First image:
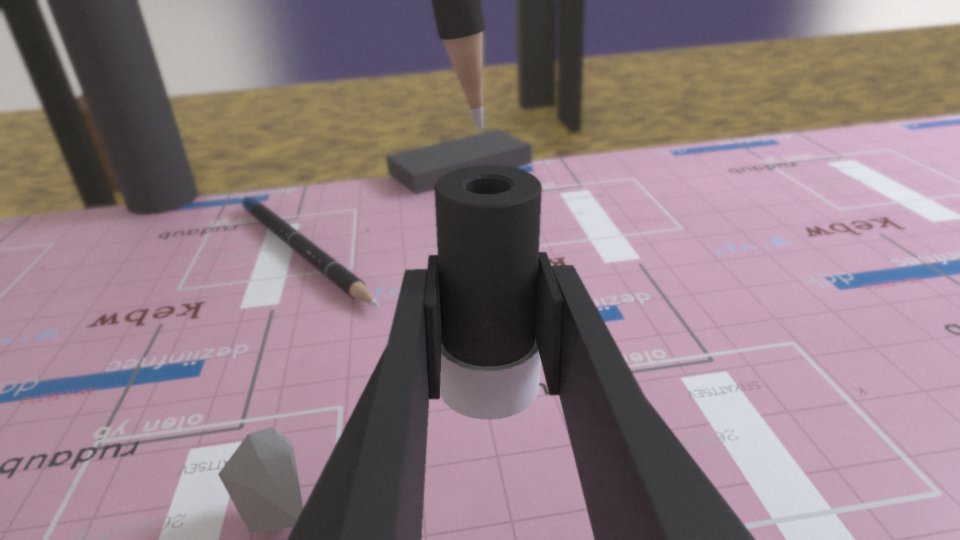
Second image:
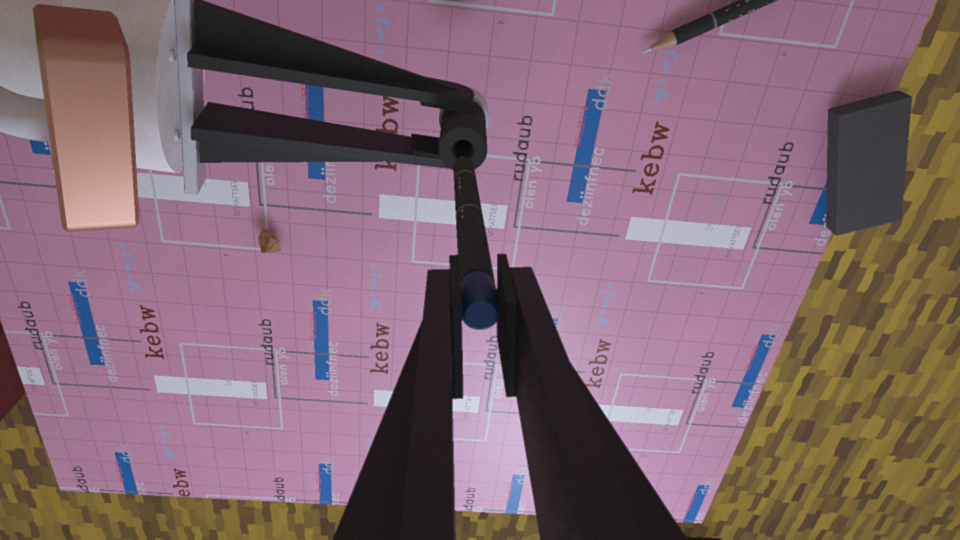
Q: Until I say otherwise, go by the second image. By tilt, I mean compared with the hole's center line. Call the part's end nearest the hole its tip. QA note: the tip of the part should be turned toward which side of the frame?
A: Right
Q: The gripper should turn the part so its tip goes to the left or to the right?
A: So the tip goes to the right.
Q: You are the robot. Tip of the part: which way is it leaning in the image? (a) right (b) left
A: b
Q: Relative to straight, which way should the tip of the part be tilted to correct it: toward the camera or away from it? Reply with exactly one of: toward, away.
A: toward
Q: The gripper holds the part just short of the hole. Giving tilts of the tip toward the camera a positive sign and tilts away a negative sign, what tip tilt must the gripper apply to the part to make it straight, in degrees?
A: +10°
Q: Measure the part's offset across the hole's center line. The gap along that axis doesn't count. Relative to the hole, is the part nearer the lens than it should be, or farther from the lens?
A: Nearer
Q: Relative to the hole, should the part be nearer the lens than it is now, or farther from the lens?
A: Farther
